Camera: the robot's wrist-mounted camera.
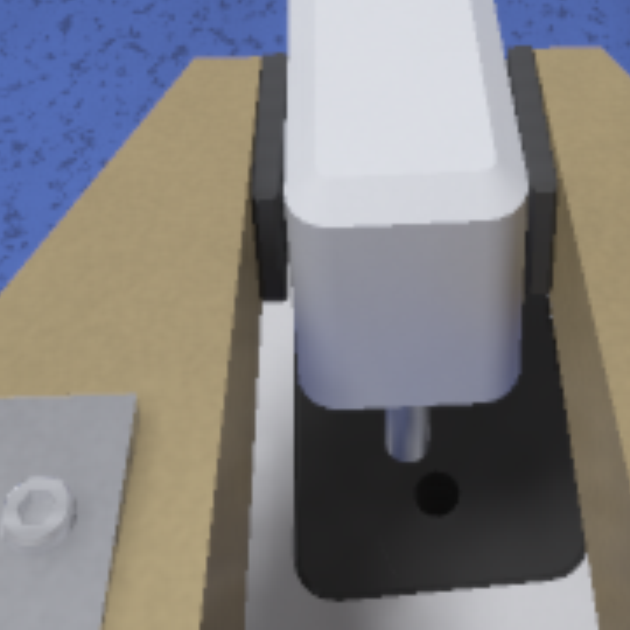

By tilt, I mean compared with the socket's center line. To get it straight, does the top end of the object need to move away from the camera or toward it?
Toward
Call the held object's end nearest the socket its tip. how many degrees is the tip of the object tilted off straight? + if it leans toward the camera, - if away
+4°
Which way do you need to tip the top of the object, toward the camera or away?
toward
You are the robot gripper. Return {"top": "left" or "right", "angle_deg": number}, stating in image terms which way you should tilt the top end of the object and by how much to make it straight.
{"top": "left", "angle_deg": 5}
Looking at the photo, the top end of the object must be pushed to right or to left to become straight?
left
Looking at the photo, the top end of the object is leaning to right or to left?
right
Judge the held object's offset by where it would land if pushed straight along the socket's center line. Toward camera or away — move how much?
2 mm away from the camera.
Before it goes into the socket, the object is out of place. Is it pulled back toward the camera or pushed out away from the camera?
Pulled back
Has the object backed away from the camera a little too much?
No
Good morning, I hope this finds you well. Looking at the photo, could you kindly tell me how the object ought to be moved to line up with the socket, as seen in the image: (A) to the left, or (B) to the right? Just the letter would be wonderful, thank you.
B
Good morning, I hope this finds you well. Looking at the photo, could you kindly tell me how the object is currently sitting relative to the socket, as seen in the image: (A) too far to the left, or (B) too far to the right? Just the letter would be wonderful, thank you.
A
